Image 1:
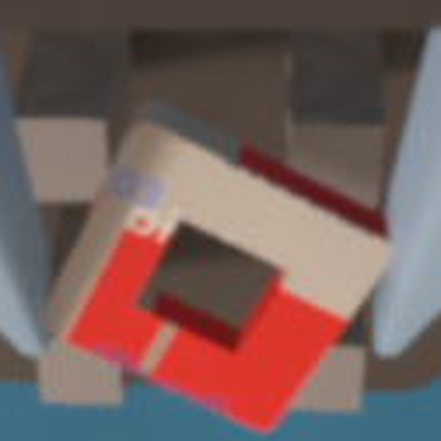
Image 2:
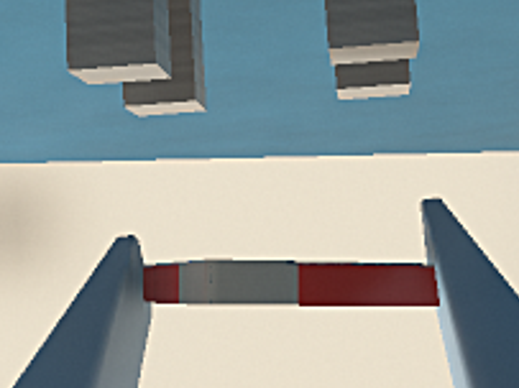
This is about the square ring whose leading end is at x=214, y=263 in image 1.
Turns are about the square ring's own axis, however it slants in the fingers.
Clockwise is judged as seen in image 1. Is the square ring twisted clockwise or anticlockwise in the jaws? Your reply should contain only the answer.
clockwise
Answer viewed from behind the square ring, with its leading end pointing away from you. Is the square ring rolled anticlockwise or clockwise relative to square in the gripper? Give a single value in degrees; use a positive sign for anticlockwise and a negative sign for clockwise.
-26
